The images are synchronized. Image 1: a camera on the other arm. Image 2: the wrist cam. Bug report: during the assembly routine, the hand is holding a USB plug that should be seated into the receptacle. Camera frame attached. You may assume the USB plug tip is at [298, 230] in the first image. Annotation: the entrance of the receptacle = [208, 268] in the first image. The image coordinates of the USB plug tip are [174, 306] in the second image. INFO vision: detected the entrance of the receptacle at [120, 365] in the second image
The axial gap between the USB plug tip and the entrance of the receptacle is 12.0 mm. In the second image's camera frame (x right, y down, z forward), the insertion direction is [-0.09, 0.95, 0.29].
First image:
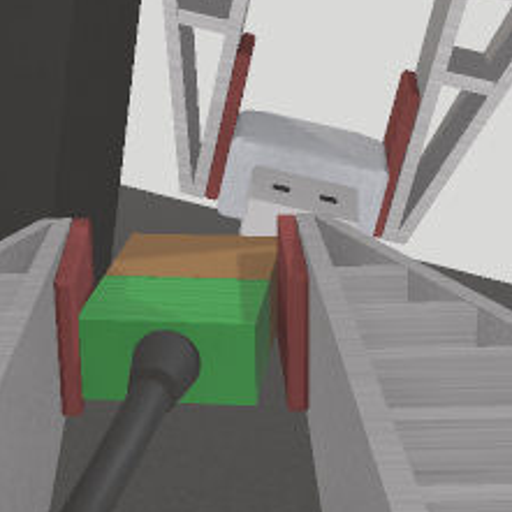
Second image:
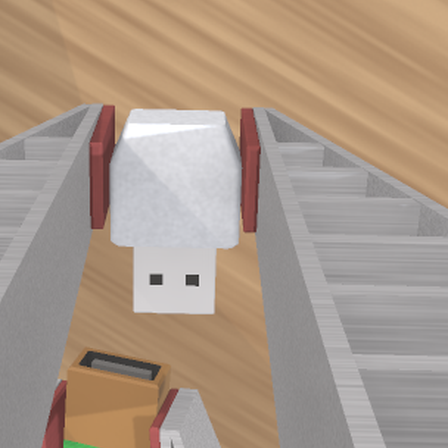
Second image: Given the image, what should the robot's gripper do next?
Swing the USB plug's back end 4 degrees to the right and 2 degrees away from the viewer, pivoting on its tip. Turn it 14 degrees clockwise, as seen from its back end. Move the USB plug 7.5 mm to the left and 2.3 mm away from the viewer. Then slide it straight in.
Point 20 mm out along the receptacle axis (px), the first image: [234, 211]
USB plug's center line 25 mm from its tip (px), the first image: [304, 160]
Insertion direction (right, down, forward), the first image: [-0.14, 0.35, -0.93]
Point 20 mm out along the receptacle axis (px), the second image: [128, 247]
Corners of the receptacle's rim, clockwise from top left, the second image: [88, 350], [162, 365], [153, 381], [77, 364]
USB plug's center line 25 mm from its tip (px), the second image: [176, 150]
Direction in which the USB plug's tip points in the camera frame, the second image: [-0.02, 0.94, 0.33]
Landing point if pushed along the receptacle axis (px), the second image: [167, 376]
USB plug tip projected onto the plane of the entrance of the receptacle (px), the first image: [288, 267]
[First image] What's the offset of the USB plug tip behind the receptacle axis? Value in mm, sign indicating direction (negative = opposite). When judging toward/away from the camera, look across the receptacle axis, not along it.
-3.0
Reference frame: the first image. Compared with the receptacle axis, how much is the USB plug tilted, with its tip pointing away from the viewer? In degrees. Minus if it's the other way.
2
